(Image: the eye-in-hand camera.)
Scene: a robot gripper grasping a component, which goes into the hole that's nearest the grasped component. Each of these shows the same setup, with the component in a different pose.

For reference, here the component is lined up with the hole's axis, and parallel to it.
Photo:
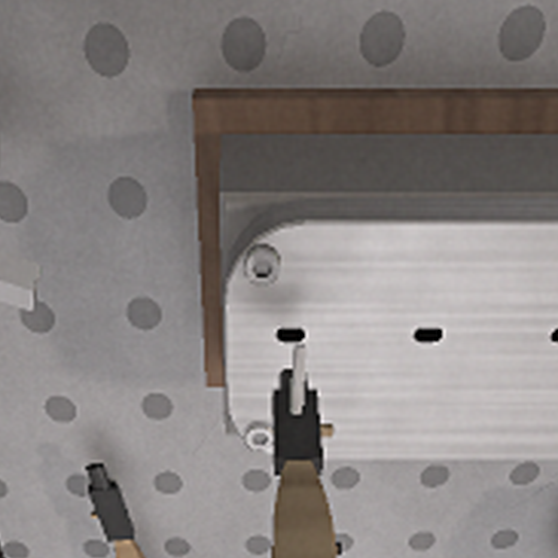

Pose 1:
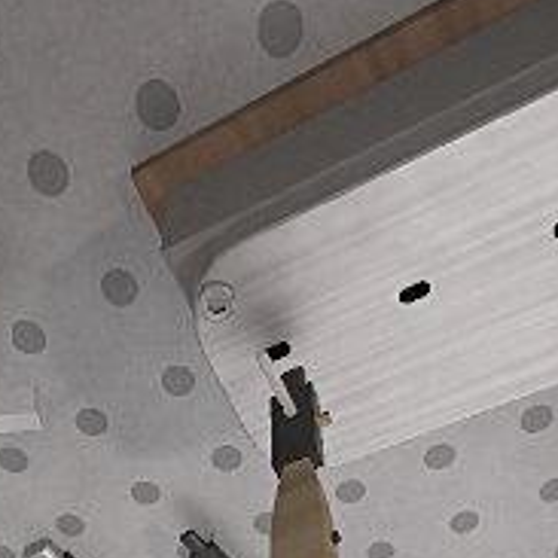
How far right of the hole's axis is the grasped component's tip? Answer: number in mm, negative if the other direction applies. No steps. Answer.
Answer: +2.1
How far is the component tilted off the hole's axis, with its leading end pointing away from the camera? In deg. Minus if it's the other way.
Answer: -2
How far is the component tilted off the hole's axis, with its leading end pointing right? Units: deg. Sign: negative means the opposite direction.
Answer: +1
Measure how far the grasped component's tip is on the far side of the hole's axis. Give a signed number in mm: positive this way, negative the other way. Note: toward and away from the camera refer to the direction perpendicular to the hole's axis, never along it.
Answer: +0.6

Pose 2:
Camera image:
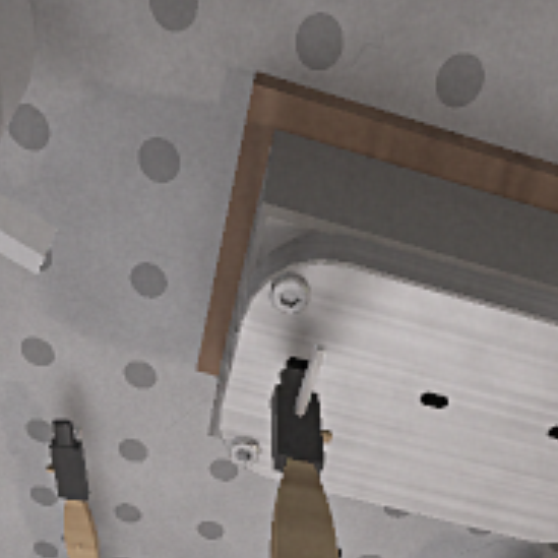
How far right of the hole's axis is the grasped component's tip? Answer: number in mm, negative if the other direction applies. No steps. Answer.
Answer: -0.9
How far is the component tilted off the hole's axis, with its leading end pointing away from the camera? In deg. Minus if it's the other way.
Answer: +5
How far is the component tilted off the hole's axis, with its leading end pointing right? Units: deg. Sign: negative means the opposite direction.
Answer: -6
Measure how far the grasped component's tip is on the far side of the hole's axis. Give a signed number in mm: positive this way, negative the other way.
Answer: -0.7

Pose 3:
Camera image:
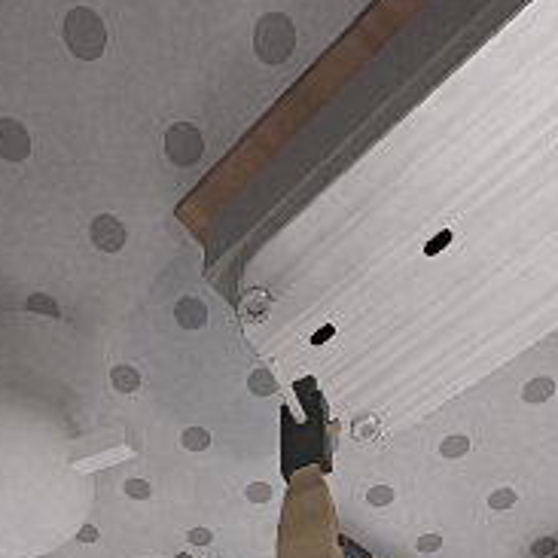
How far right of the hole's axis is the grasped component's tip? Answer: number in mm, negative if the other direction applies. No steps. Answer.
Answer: -3.1
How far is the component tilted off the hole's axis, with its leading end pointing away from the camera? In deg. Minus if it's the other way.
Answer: 0
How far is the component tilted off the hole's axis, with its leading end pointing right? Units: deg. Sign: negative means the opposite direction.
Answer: 0
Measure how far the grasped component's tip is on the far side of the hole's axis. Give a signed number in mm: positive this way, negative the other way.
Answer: -0.7

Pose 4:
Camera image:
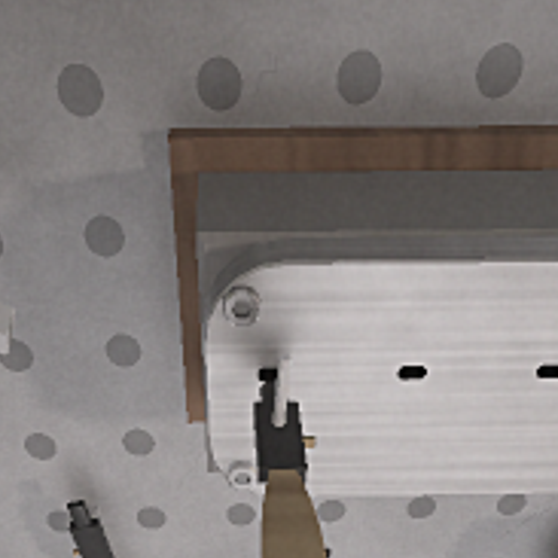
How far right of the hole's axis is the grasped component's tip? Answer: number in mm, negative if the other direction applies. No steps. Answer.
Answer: 0.0
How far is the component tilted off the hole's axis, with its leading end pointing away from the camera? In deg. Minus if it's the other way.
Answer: +1
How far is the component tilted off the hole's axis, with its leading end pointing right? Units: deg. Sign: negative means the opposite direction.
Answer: -1
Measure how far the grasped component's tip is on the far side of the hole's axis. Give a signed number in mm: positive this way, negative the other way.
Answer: +0.1
